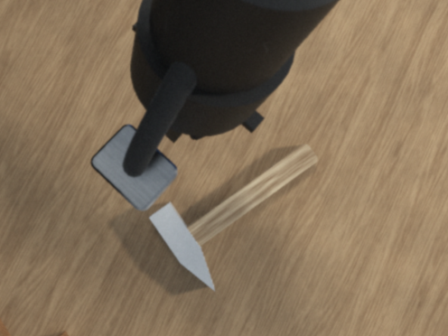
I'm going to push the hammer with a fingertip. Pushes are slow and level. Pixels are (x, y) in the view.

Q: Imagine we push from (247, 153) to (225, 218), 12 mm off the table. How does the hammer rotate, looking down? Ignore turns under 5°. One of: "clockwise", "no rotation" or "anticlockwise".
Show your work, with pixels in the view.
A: In the view, it goes mostly down.
The center of mass is at (188, 236).
The push's line passes right of the center of mass.
Pushing down, right of the center of mass, turns it clockwise.
Answer: clockwise
